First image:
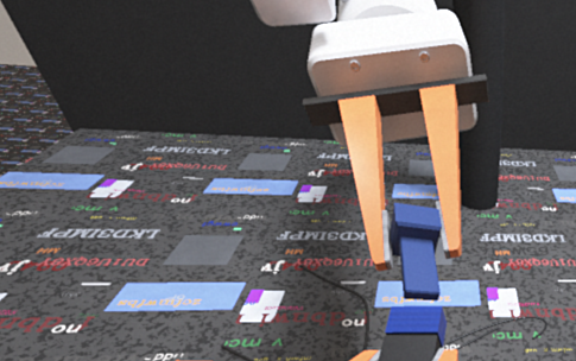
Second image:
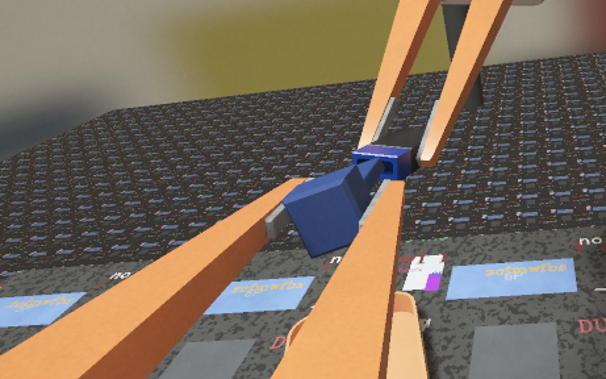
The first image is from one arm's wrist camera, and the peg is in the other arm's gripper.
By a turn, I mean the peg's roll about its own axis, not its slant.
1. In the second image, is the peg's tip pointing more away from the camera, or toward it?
Away
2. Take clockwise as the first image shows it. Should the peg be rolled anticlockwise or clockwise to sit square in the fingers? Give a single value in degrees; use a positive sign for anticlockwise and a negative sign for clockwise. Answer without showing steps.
22
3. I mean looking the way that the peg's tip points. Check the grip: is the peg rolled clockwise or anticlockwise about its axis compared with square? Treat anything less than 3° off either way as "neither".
Anticlockwise
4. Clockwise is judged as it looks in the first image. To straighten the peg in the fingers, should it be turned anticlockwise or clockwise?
Anticlockwise
